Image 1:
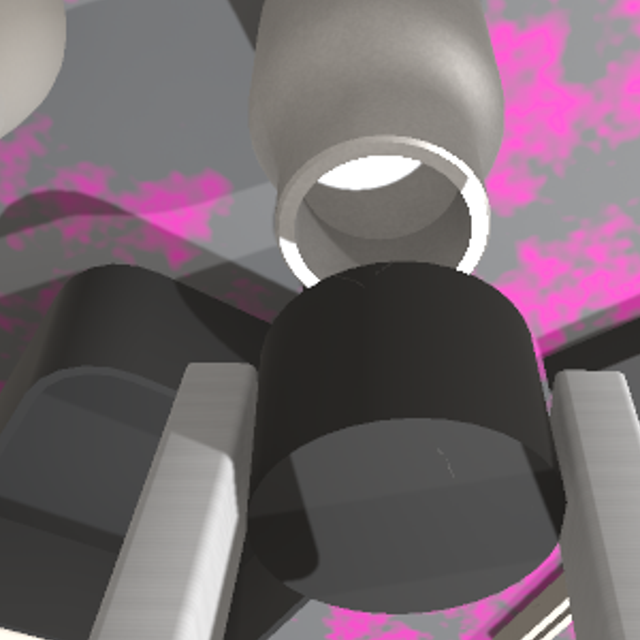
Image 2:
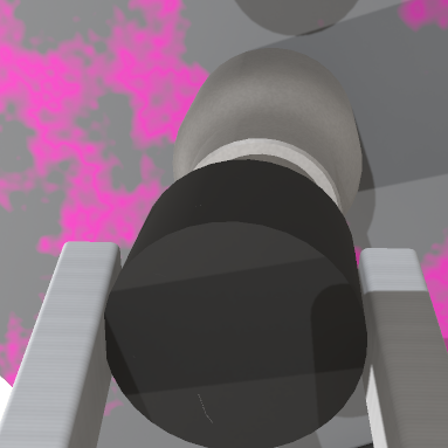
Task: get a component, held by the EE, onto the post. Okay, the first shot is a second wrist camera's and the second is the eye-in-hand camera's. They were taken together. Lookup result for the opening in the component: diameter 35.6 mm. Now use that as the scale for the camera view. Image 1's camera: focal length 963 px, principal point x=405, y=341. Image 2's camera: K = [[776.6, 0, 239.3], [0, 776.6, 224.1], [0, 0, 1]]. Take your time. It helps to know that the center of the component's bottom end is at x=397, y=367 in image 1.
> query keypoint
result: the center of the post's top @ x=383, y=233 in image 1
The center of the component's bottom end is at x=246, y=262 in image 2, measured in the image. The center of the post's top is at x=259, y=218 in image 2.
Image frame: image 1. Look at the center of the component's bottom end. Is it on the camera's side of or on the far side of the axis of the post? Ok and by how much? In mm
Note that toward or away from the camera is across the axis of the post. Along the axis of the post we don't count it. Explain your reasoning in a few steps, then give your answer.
Image 1: leading end at x=397, y=367, post at x=383, y=233
Image 2: leading end at x=246, y=262, post at x=259, y=218
Let g be the gap along the axis, d the offset away from image 1's camera, and s the offset to the right in image 1
s ≈ 0.9 mm
In image 1 it looks 18.9 mm out along the axis: 0.59 g + 0.81 d = 18.9
In image 2 it looks 8.0 mm out along the axis: 0.38 g - 0.91 d + 0.13 s = 8.0
Solving: g = 27.9 mm, d = 3.0 mm
So: 3.0 mm to the far side
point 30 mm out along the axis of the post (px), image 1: x=390, y=363
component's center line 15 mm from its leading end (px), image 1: x=403, y=448
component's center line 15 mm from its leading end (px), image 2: x=239, y=302
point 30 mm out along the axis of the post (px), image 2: x=251, y=283
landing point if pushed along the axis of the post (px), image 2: x=254, y=204
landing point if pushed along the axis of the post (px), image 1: x=390, y=248
